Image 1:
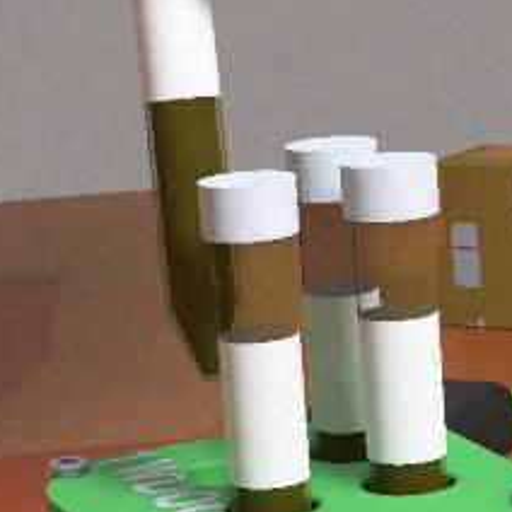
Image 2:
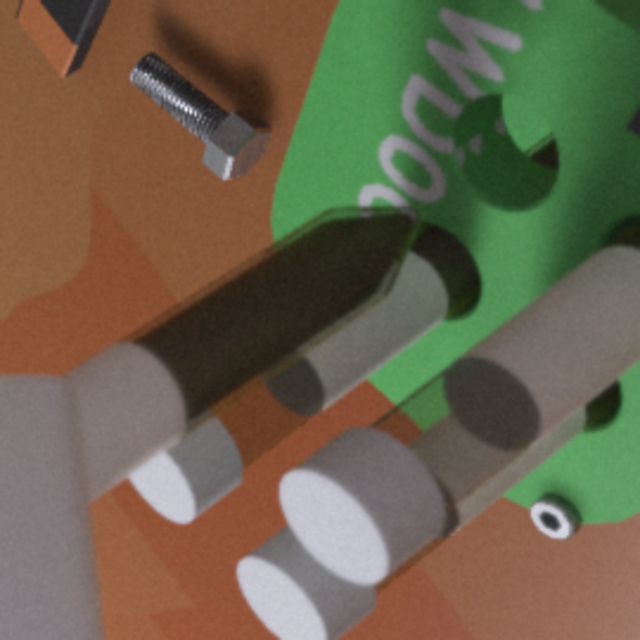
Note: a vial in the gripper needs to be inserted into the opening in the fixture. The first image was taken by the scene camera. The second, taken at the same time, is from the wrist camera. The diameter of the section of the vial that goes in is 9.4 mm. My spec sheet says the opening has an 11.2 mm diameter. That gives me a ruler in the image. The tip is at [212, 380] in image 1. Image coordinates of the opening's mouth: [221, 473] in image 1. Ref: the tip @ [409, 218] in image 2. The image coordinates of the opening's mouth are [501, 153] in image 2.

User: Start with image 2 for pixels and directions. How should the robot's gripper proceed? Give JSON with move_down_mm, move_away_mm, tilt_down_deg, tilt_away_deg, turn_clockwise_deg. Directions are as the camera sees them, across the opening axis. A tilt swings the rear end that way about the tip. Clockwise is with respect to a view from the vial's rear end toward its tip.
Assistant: {"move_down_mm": 0.1, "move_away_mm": 0.1, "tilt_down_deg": 2, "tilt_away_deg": 10, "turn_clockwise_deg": 0}
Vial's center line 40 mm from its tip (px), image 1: [176, 55]
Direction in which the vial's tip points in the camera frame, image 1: [0.11, 0.99, 0.05]
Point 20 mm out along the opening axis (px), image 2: [343, 267]
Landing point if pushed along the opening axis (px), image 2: [501, 152]
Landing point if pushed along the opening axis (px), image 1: [220, 473]
